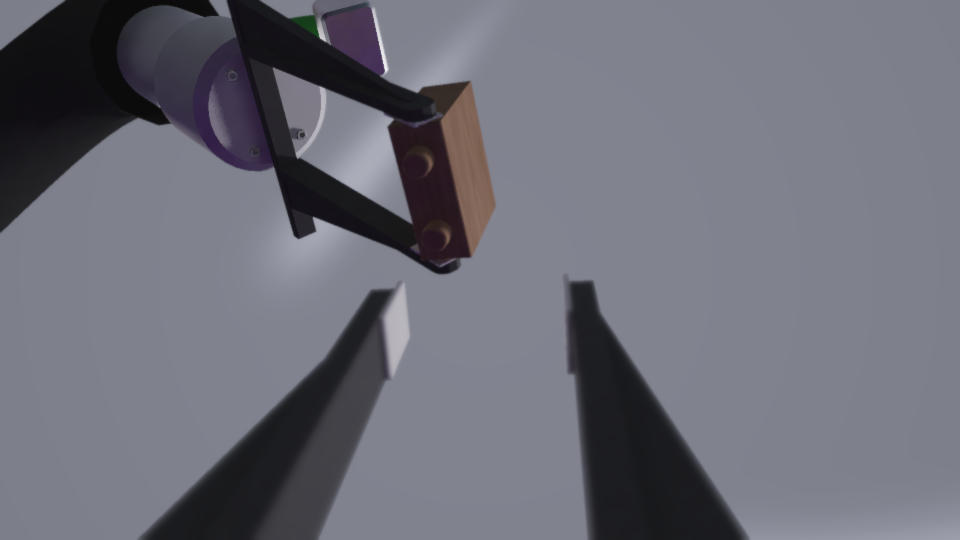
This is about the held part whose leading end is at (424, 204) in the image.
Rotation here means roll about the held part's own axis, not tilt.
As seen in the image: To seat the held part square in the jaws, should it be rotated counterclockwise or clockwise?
Clockwise
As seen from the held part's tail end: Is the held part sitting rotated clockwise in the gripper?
Yes
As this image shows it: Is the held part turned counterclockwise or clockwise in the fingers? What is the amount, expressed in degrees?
Counterclockwise, 4°
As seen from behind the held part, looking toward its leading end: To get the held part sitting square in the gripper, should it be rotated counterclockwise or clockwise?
Counterclockwise
